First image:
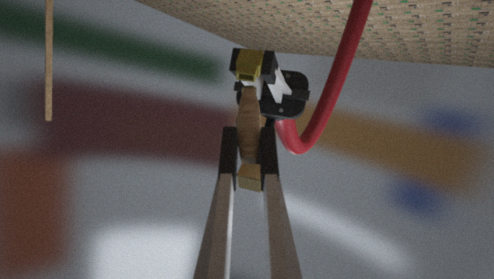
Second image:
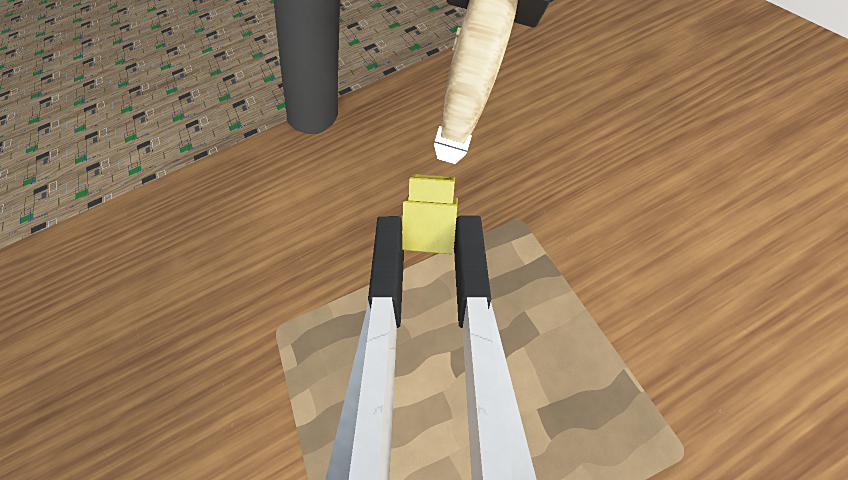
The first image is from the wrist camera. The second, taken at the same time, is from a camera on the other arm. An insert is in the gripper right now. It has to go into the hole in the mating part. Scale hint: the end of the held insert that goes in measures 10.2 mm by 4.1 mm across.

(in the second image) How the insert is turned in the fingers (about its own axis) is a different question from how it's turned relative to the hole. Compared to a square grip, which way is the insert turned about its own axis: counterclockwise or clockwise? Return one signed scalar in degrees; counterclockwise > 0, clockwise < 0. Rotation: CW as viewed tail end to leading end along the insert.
0

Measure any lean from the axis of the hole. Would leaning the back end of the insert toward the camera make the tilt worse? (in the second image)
No

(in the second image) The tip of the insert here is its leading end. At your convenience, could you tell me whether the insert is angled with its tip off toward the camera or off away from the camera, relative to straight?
Toward

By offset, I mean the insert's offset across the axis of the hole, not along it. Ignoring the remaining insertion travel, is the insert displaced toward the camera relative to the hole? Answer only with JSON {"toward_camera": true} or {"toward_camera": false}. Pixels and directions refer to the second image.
{"toward_camera": true}

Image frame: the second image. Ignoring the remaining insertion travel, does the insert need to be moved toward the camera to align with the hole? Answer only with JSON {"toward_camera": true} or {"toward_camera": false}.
{"toward_camera": false}

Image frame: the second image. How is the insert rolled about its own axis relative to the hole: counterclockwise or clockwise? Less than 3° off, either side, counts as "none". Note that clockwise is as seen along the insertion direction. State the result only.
none

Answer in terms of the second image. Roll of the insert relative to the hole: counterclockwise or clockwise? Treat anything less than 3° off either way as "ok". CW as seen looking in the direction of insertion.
ok
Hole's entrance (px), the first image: (245, 77)
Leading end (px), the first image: (249, 86)
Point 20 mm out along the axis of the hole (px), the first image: (238, 98)
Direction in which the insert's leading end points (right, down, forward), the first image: [0.02, -0.77, 0.63]
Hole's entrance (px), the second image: (432, 177)
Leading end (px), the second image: (446, 161)
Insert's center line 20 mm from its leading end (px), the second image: (466, 95)
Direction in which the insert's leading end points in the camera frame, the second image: [-0.28, 0.94, 0.19]
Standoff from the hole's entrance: 6 mm
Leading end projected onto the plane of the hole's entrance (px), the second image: (445, 179)
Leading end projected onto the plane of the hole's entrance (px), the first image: (250, 81)
